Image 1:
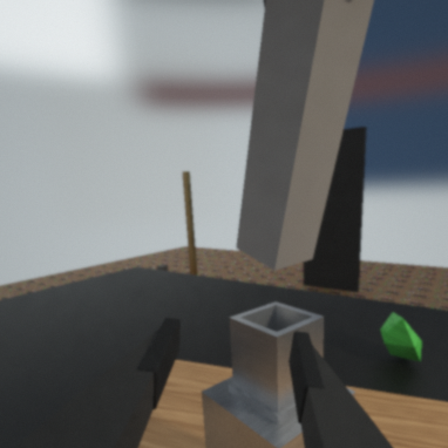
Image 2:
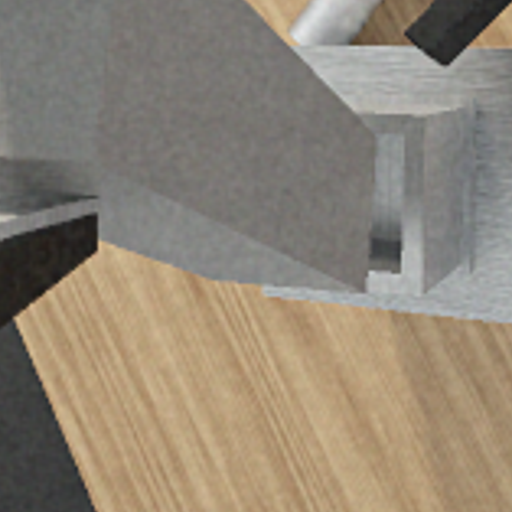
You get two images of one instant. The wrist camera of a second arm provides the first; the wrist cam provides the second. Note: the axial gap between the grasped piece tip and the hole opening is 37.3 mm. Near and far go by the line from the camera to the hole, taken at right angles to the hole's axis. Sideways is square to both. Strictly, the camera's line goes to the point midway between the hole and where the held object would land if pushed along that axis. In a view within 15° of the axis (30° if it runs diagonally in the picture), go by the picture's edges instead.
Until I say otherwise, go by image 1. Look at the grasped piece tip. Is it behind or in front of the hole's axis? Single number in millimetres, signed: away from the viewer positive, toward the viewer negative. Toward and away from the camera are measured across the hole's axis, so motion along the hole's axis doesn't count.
-4.1

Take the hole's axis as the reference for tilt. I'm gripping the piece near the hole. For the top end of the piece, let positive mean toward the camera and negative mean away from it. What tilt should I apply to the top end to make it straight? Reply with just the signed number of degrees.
-13

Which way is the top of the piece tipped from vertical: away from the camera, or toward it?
toward

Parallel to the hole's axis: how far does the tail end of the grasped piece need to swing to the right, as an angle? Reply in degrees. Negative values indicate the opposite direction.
-10
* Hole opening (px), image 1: [276, 317]
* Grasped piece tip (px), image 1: [274, 253]
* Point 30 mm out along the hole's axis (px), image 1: [275, 265]
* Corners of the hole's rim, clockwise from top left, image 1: [240, 317], [275, 304], [313, 316], [276, 331]
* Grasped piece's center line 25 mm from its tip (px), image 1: [282, 207]
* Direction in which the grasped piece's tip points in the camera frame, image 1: [-0.14, 0.88, 0.46]
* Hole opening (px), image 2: [334, 199]
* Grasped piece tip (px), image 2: [295, 209]
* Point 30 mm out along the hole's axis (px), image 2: [290, 216]
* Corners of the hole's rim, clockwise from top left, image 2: [271, 128], [404, 134], [401, 274], [269, 260]
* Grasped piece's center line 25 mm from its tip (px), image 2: [255, 185]
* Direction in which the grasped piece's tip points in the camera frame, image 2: [0.39, 0.28, 0.88]
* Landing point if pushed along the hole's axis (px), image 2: [350, 189]
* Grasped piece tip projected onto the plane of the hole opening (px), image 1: [275, 319]
